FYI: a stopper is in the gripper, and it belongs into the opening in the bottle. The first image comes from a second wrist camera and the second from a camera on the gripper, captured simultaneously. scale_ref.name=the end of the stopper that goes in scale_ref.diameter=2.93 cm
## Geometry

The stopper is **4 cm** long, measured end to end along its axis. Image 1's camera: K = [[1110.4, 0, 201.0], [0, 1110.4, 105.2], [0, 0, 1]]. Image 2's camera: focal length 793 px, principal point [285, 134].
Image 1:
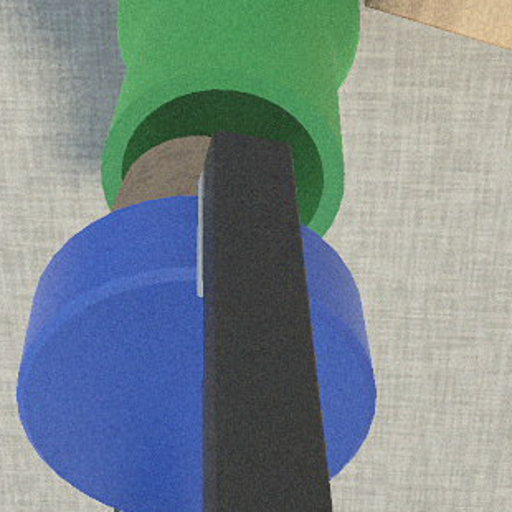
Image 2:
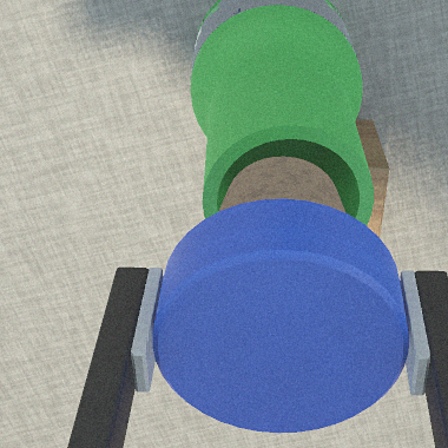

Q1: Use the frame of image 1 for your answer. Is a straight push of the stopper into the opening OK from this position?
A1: Not yet. Tilt the stopper's tail end 4 degrees left and 4 degrees towards the camera, pivoting on its leading end. Move the stopper 3.0 mm right and 1.2 mm towards the camera. Then push it straight in.
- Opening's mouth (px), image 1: [221, 179]
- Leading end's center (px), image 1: [198, 201]
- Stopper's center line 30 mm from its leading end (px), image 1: [196, 351]
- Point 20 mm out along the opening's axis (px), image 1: [213, 259]
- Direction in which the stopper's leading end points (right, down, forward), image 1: [0.00, -0.53, 0.85]
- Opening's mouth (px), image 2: [288, 202]
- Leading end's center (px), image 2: [282, 203]
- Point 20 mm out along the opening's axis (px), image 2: [294, 259]
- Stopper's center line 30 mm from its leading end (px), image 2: [281, 309]
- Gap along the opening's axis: 4.8 mm
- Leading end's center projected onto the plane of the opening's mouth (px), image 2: [281, 190]
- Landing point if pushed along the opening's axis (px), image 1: [200, 184]
